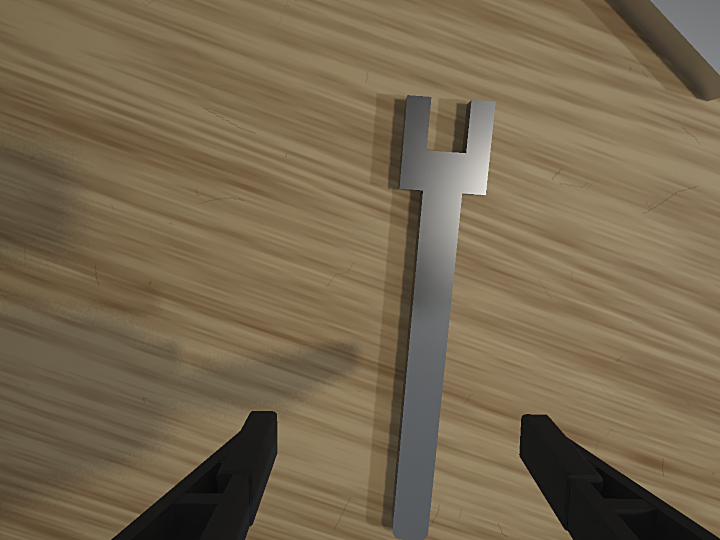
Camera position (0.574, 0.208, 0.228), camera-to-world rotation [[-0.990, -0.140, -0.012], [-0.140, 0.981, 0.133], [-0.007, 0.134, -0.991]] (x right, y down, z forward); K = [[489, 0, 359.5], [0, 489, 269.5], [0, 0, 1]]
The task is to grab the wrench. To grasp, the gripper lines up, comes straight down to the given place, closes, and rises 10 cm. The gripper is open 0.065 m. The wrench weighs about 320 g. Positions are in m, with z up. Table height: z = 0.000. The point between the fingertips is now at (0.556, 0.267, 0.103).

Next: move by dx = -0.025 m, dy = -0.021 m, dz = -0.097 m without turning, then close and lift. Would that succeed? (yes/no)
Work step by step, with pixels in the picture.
Open fingertips: (372, 300) and (514, 302)
Their height above the table: 0.007 m
Way in: clear.
The fingers overlap it by 0.004 m from their tips.
Width at the pads: 0.017 m
Once gripped, the pads press on it head-on.
Weight: about 320 g
Center of mass: (429, 310), 0.005 m horizontally from the middle of where it's gripped
The pads can hold that.
Answer: yes

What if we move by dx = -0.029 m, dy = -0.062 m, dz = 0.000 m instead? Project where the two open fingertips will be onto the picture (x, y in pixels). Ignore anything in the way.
(418, 219) and (676, 221)

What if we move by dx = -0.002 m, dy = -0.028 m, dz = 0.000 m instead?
(296, 335) and (545, 337)
